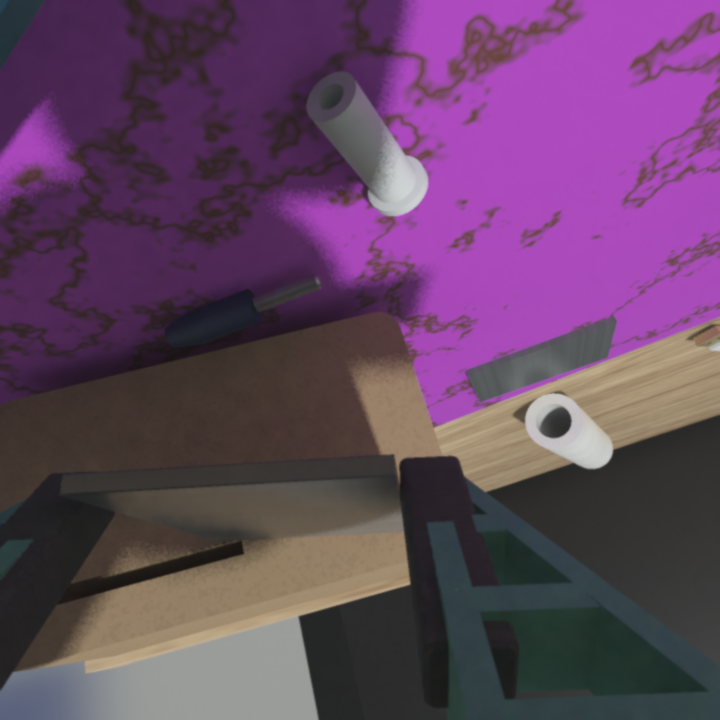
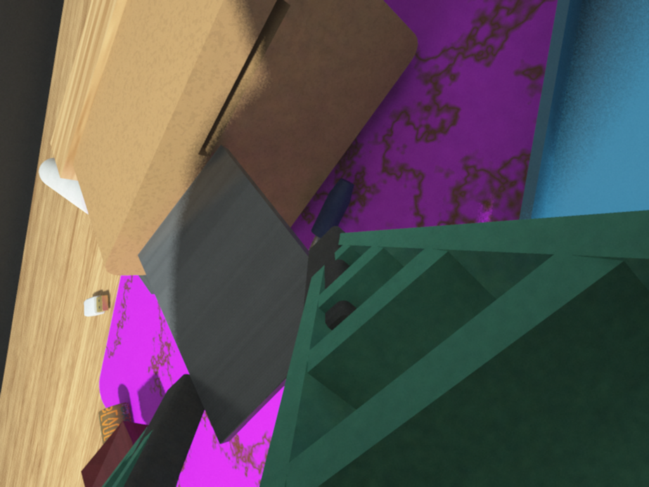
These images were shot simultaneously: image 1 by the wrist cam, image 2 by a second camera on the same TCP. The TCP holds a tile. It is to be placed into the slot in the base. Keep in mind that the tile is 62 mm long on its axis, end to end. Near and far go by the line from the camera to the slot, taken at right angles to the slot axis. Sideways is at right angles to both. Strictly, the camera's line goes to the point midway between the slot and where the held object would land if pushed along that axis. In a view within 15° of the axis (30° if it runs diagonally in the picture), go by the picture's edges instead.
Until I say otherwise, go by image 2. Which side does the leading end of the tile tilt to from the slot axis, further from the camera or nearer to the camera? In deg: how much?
further, 3°
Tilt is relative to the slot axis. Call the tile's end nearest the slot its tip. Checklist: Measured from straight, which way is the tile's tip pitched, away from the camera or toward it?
The tip is pitched 3° away from the camera.
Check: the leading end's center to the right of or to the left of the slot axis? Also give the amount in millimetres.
left, 30.8 mm
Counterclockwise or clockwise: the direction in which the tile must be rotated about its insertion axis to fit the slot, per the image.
counterclockwise
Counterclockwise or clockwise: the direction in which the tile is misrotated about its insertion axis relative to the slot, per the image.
clockwise
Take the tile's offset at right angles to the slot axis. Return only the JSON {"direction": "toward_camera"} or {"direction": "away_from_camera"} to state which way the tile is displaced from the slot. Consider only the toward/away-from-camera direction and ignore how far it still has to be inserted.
{"direction": "away_from_camera"}
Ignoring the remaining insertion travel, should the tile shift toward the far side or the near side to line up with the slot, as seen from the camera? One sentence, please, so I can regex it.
It should shift toward the near side.
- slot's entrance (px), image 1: (146, 571)
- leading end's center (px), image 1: (310, 530)
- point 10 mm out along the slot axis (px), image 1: (129, 568)
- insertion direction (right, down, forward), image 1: [0.03, 0.41, 0.91]
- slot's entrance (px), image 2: (240, 86)
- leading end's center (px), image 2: (181, 203)
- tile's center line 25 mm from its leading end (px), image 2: (214, 261)
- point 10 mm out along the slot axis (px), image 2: (256, 107)
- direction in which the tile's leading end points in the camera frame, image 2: [-0.55, -0.66, 0.51]
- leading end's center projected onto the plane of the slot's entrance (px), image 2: (178, 198)
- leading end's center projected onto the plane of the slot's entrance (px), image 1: (311, 531)
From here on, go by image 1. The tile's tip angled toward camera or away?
toward
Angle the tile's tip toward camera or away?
away
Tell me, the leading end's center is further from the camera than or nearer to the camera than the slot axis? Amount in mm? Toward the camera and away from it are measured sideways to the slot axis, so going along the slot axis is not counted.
nearer, 31.7 mm
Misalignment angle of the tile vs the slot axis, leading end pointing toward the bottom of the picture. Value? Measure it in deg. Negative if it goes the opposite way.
-2
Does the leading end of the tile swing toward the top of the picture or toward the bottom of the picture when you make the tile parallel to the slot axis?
down
